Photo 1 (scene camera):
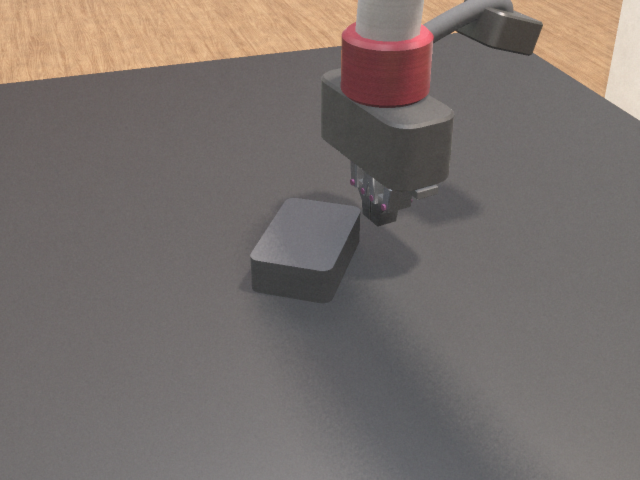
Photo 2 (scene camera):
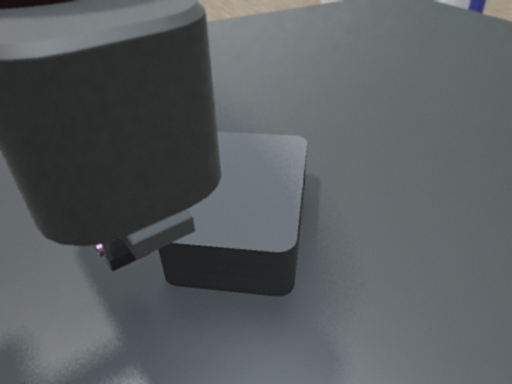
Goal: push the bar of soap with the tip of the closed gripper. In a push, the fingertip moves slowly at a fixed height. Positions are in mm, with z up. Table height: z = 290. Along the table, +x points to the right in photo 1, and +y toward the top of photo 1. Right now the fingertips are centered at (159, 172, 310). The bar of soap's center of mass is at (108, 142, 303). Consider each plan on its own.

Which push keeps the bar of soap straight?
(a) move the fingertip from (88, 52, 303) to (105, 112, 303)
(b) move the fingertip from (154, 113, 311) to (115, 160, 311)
(a)
